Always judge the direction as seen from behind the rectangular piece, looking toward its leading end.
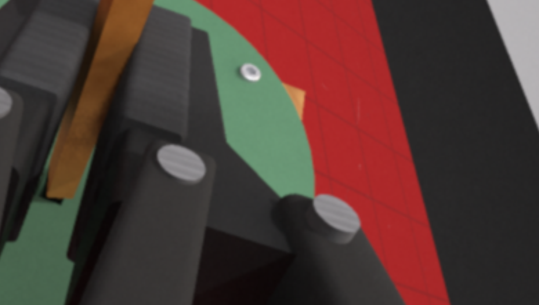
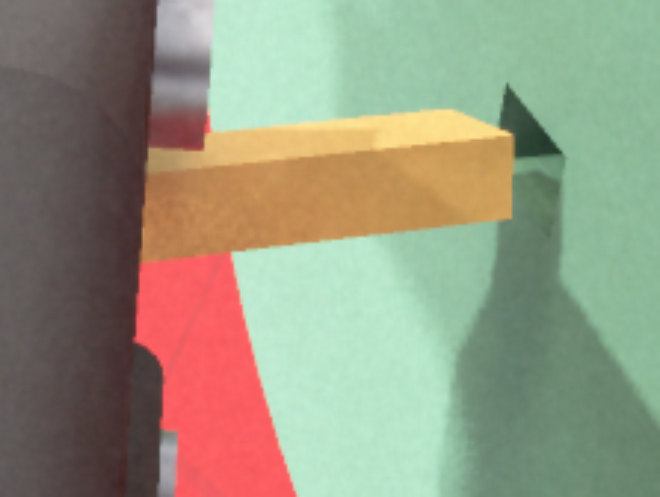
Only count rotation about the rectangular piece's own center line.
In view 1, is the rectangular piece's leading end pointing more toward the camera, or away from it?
away
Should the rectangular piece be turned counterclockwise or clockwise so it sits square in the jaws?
clockwise
